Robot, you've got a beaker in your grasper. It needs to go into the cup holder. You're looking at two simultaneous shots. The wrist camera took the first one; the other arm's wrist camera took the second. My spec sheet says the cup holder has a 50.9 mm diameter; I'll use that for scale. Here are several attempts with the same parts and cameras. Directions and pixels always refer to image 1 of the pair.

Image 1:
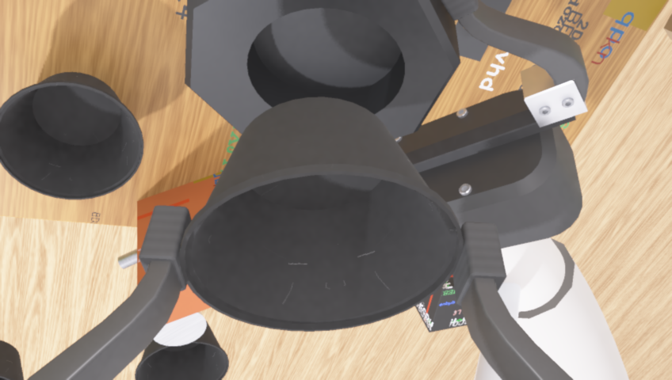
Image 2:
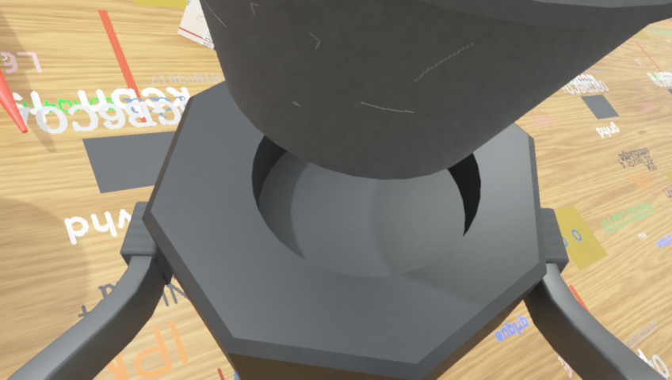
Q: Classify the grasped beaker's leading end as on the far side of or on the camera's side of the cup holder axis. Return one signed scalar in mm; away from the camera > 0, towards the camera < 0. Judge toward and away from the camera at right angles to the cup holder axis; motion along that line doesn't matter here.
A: +3
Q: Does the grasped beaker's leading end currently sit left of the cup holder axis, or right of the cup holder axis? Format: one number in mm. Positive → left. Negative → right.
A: +1
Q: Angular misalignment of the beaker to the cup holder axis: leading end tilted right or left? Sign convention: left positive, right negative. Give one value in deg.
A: +6
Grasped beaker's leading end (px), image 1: [315, 159]
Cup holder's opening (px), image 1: [325, 74]
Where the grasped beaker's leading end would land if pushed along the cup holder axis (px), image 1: [320, 81]
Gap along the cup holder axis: 32 mm

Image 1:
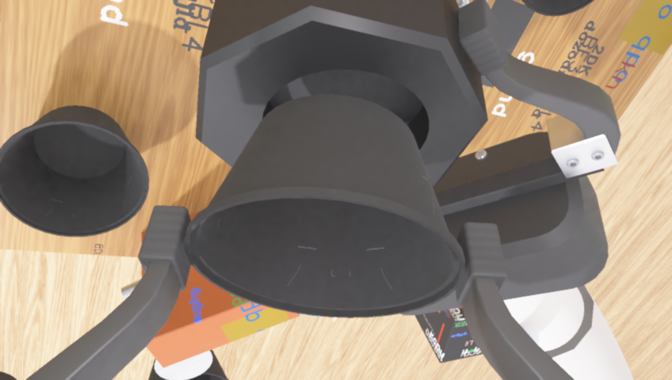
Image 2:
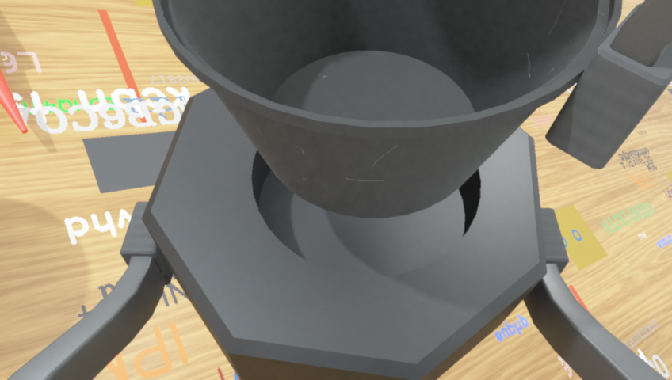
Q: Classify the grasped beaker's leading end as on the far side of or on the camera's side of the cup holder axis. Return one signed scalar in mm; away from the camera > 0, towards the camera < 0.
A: -4
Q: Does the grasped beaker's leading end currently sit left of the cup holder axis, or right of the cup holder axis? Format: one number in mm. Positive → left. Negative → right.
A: +3
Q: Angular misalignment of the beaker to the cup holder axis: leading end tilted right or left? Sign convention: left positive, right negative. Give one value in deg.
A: -3
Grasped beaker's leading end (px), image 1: [335, 150]
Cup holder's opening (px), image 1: [345, 130]
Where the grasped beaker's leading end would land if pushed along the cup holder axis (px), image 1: [336, 122]
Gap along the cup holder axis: 11 mm

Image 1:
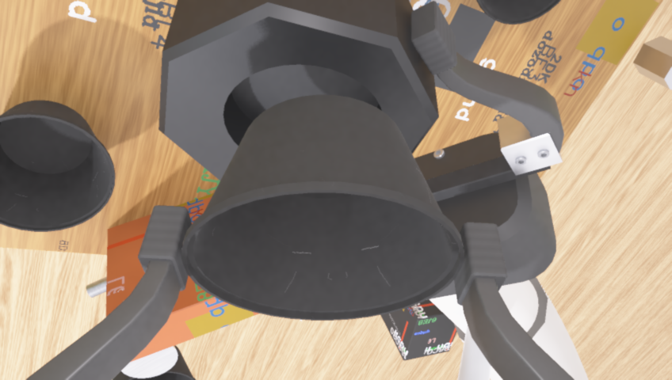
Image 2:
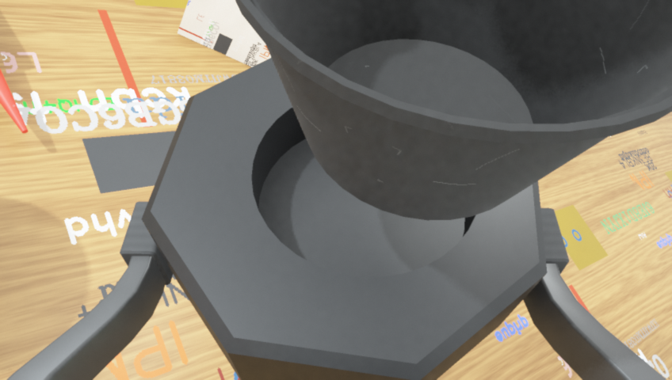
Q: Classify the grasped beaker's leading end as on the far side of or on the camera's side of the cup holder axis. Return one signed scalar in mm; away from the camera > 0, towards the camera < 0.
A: -7
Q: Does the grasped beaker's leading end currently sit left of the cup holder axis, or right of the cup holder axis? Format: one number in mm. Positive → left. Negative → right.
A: -7
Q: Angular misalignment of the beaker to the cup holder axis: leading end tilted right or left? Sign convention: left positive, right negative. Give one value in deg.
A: +1
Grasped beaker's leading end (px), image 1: [323, 152]
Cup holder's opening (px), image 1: [303, 124]
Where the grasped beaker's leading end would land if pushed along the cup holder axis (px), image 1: [325, 111]
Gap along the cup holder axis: 16 mm

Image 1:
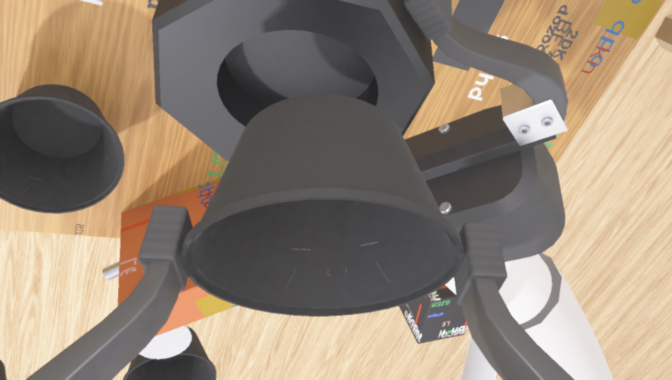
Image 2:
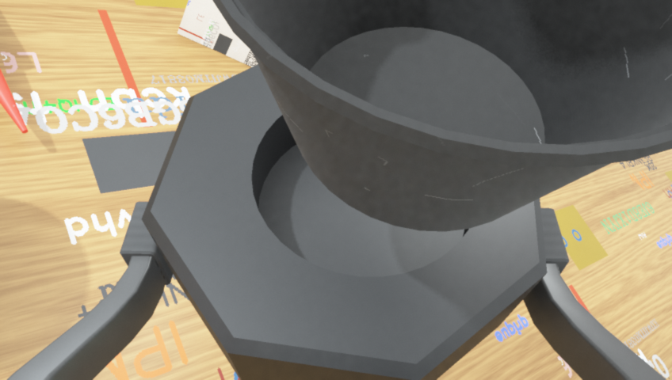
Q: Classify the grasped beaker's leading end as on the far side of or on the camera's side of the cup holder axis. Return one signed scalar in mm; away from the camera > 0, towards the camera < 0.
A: -2
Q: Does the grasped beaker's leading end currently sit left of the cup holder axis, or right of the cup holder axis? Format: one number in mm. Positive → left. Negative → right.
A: -9
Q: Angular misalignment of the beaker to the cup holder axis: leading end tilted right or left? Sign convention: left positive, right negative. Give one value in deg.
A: +3
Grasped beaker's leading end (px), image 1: [321, 150]
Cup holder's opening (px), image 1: [297, 94]
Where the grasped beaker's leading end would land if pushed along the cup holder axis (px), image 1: [325, 91]
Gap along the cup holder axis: 23 mm

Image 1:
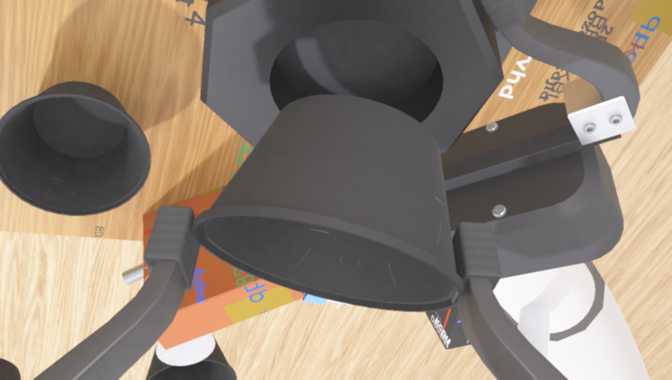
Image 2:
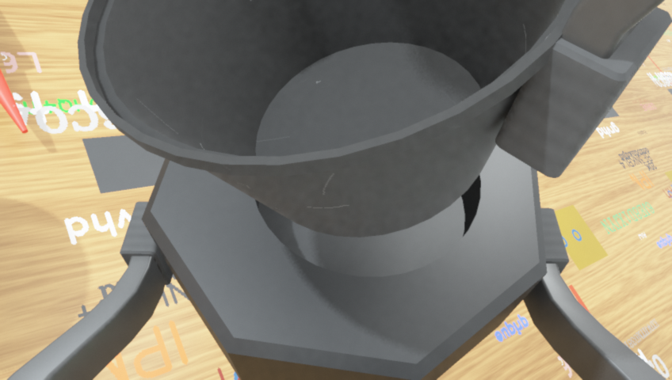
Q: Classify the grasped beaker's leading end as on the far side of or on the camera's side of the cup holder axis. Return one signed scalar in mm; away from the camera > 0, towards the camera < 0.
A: +3
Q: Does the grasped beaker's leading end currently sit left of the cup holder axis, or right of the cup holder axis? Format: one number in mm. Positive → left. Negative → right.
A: -1
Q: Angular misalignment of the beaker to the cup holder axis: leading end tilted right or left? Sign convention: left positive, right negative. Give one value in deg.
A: -12
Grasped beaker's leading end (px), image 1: [356, 144]
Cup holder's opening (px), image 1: [355, 90]
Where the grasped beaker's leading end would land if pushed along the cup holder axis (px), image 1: [357, 97]
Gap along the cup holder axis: 18 mm

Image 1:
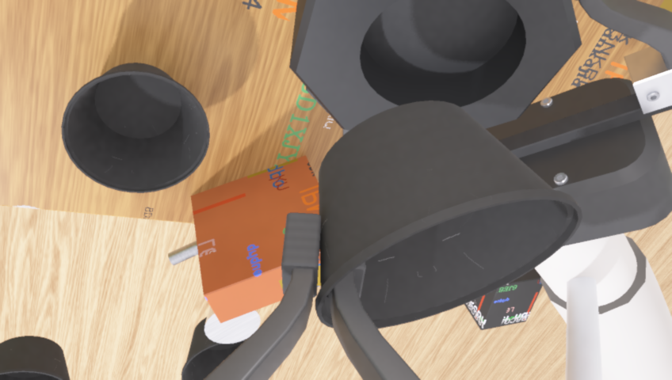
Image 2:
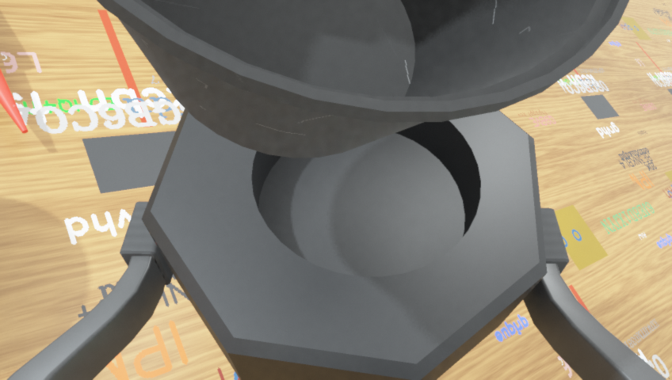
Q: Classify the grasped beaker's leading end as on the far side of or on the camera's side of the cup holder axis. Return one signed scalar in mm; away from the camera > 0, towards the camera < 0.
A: +4
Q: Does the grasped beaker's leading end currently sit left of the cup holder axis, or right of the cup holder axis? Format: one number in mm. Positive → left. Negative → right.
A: +15
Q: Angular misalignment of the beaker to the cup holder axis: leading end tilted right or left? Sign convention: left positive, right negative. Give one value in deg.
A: +18
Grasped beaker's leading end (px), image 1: [395, 157]
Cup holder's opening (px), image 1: [440, 56]
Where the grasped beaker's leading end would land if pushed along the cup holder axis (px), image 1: [392, 70]
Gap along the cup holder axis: 35 mm
